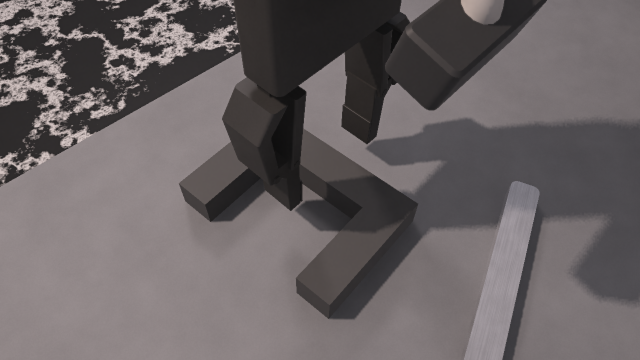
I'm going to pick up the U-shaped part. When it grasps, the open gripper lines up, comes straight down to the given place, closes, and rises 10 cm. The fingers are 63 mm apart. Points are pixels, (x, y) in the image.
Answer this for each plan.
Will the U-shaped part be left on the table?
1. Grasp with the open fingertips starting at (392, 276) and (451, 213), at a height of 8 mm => Yes.
